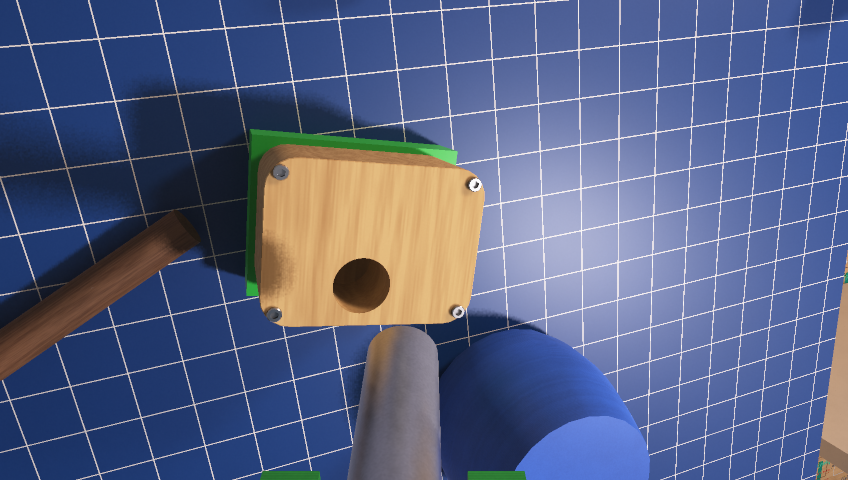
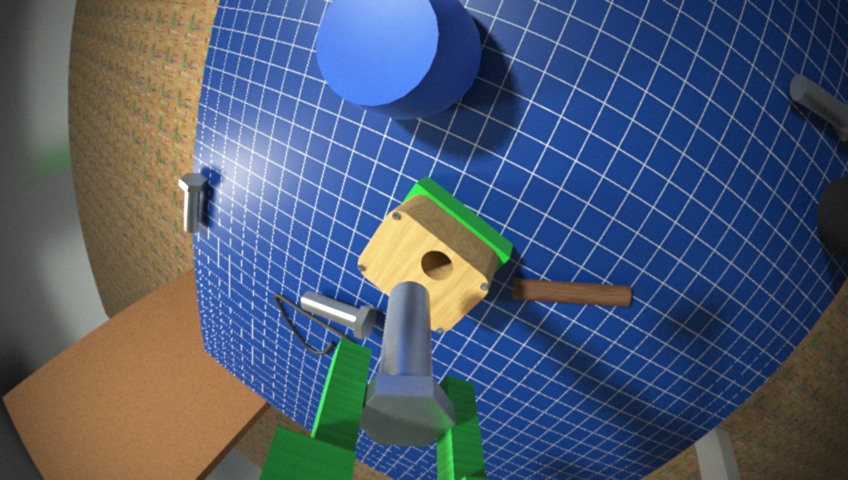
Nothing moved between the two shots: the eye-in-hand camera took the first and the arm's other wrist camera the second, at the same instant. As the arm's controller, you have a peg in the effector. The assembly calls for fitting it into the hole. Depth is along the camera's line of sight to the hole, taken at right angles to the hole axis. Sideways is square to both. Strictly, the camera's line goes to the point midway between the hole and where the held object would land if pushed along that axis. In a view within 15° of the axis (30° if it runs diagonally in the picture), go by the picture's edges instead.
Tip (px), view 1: (402, 355)
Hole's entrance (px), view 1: (361, 286)
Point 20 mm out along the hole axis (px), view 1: (373, 305)
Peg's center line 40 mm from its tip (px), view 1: (396, 451)
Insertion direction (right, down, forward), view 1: [-0.31, -0.27, 0.91]
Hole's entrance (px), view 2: (436, 265)
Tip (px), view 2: (409, 298)
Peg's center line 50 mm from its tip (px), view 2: (405, 367)
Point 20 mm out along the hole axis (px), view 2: (426, 280)
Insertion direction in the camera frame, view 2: [0.34, -0.37, 0.86]
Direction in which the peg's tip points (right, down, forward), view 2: [0.00, -0.42, 0.91]
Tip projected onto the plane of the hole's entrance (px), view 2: (438, 258)
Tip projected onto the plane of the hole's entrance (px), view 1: (367, 298)
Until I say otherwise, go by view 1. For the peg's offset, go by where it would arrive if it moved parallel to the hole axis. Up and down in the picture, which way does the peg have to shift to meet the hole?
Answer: Up
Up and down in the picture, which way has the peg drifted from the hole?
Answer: Down
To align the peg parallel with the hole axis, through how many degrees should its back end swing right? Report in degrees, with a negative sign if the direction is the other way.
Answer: 18
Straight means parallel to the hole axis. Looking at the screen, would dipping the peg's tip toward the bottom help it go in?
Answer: Yes
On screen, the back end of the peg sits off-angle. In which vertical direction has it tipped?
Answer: Down
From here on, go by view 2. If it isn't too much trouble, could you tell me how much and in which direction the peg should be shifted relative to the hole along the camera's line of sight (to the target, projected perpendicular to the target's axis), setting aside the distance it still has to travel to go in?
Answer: 5 mm away from the camera
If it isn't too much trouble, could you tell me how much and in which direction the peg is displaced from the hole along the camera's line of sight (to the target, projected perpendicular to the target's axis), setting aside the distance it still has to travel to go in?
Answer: 5 mm toward the camera
